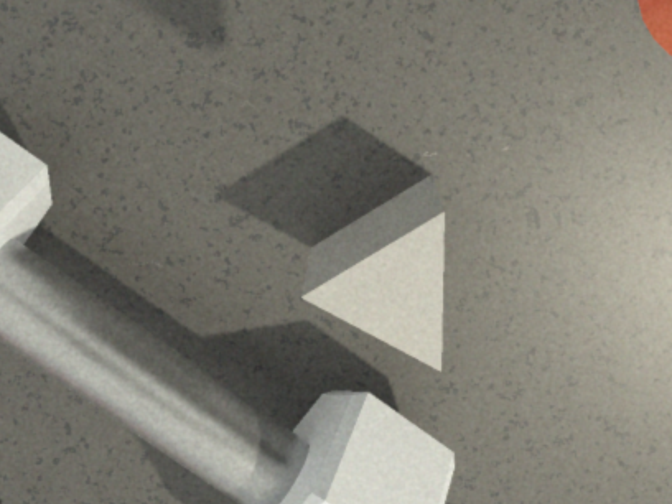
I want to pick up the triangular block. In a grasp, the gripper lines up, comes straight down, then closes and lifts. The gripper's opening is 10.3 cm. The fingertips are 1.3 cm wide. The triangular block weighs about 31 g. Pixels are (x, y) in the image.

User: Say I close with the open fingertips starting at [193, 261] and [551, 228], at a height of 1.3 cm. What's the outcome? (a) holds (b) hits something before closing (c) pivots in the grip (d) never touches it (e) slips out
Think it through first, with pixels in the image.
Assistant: Way in: clear.
The fingers overlap it by 3.1 cm from their tips.
Width at the pads: 3.6 cm
Once gripped, the pads press on it head-on.
Weight: about 31 g
Center of mass: [393, 267], 0.7 cm horizontally from the middle of where it's gripped
The pads can hold that.
Answer: a
